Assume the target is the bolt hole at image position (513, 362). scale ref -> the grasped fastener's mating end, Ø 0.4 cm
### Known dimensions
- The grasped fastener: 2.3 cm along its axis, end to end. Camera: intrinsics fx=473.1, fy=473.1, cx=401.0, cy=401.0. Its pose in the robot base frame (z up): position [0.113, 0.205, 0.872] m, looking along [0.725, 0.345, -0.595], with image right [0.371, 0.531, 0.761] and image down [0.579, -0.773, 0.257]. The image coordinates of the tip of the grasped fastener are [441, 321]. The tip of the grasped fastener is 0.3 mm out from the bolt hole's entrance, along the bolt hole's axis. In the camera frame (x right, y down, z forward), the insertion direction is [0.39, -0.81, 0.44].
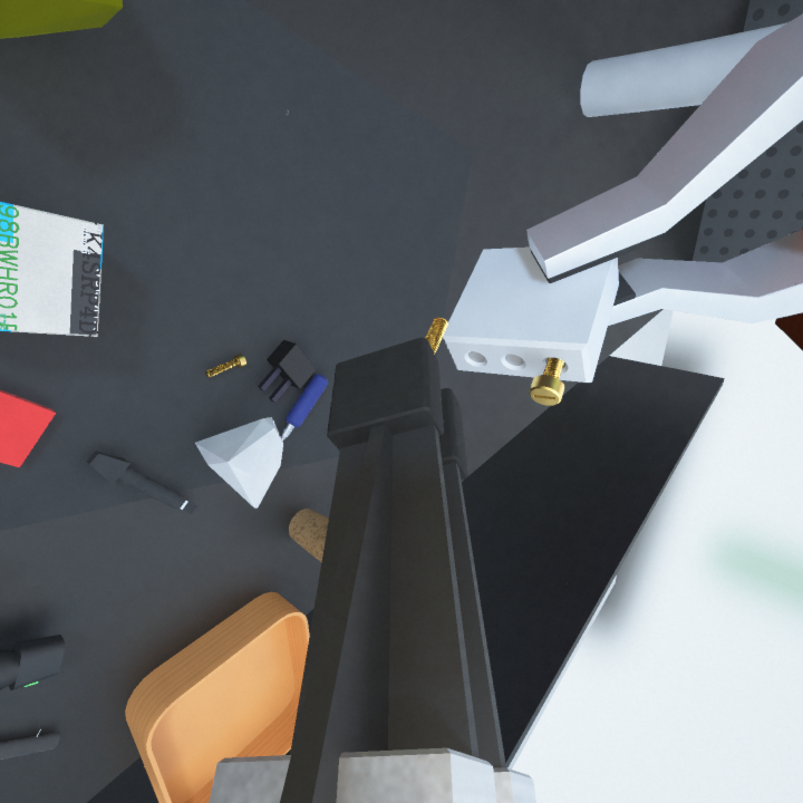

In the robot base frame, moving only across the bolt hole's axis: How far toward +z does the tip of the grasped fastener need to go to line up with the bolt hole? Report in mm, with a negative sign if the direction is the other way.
+16
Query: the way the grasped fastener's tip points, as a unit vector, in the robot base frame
[-0.06, 0.99, -0.14]
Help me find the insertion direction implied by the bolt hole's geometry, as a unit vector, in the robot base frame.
[0.00, 0.99, -0.17]
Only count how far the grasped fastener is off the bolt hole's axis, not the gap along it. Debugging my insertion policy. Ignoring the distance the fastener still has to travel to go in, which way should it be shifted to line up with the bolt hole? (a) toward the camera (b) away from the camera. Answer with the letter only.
b
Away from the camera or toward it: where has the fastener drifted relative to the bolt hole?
Toward it
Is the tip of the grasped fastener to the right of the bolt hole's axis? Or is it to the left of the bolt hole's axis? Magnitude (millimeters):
left, 21 mm
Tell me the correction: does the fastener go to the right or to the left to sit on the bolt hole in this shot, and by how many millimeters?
To the right, 21 millimeters
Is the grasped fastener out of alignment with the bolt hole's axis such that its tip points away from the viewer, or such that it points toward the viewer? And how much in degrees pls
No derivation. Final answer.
toward, 4.0 degrees
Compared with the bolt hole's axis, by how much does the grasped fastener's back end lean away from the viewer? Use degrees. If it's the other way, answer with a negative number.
+4.0
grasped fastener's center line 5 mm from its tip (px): [434, 337]
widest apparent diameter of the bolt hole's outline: 19 px
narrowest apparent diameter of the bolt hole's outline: 11 px
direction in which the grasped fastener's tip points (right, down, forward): [0.39, -0.84, 0.38]
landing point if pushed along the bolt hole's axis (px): [441, 321]
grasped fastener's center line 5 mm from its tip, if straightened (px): [434, 336]
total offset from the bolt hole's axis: 22 mm
